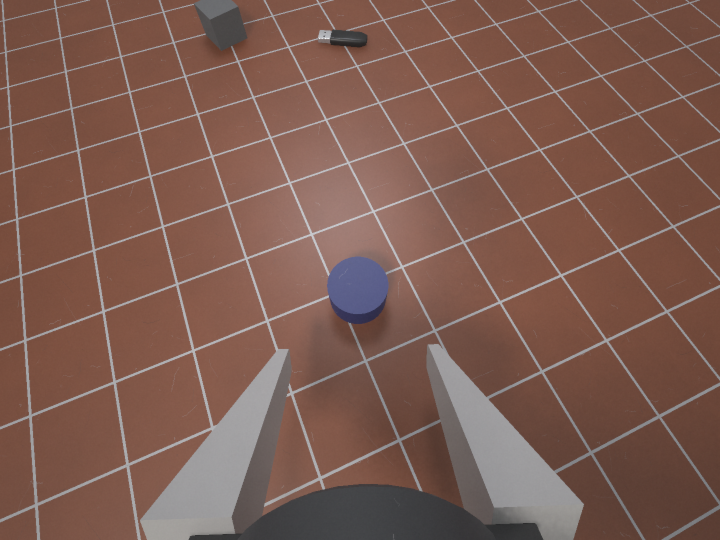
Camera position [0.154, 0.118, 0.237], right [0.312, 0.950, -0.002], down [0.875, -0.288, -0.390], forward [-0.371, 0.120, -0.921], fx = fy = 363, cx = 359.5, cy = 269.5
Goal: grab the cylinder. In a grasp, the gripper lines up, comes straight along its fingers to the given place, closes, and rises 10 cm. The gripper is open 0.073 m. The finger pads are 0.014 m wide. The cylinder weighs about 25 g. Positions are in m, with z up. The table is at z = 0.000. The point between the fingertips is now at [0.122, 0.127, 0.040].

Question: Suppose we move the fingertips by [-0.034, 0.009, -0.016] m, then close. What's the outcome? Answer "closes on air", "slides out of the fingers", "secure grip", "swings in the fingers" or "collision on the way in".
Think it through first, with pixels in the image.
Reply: Open fingertips: [296, 304] and [415, 301]
Their height above the table: 0.024 m
Way in: clear.
The fingers overlap it by 0.005 m from their tips.
They meet a corner or a slope.
That's too steep for friction to hold.
Answer: slides out of the fingers

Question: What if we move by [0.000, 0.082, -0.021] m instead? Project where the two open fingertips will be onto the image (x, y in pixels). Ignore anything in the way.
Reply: [426, 322] and [544, 318]
